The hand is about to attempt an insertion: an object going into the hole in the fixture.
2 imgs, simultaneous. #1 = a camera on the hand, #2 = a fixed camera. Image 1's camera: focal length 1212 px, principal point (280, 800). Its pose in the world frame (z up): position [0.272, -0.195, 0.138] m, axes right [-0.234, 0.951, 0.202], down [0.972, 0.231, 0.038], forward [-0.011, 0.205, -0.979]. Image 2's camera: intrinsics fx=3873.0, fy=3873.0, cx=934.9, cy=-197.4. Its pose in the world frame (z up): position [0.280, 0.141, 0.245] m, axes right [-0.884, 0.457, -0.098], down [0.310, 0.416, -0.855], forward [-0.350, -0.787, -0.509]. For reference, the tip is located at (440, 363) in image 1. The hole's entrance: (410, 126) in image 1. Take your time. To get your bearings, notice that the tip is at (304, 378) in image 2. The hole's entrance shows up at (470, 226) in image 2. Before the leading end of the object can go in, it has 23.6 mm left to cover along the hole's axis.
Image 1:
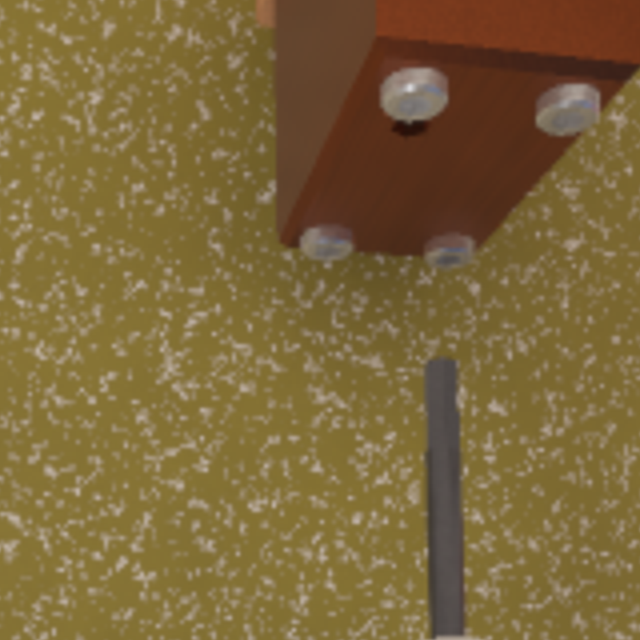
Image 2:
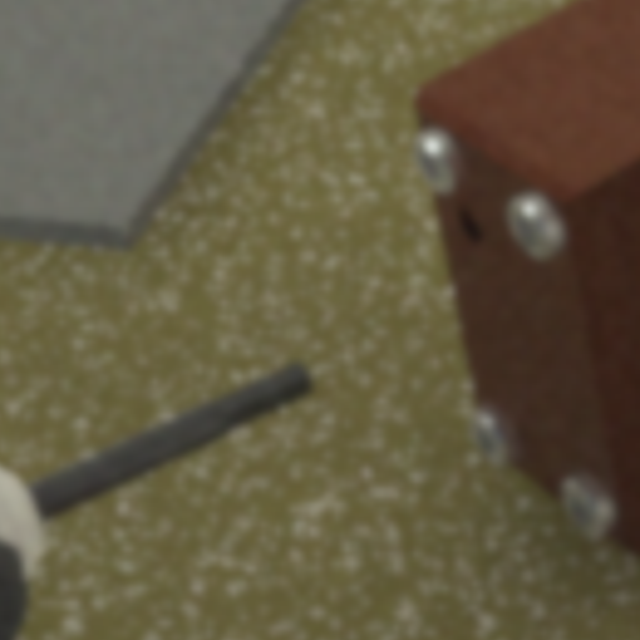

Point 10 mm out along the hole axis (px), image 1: (411, 223)
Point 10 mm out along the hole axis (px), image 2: (389, 273)
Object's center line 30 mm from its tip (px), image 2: (31, 506)
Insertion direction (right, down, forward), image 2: [0.74, -0.40, 0.54]
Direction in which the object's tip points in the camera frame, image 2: [0.76, -0.31, 0.57]
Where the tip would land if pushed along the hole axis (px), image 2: (498, 264)
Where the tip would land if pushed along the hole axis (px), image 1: (438, 143)
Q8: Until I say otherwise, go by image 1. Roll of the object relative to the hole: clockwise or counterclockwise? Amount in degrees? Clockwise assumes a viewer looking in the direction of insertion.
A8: Unclear from this view: somewhere between 9° clockwise and 23° counterclockwise. A closer look or another angle would help.
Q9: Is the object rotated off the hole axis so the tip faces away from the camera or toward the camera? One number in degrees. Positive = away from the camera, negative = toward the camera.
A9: 6
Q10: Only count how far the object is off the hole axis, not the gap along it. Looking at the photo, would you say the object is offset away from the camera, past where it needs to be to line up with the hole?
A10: Yes
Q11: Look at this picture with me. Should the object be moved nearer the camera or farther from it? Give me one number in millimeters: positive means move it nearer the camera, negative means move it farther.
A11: +3.9 mm
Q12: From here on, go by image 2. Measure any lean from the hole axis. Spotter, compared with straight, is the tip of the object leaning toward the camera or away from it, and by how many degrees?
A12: Away from the camera, 3°
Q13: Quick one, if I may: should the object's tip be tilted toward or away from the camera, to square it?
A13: Toward
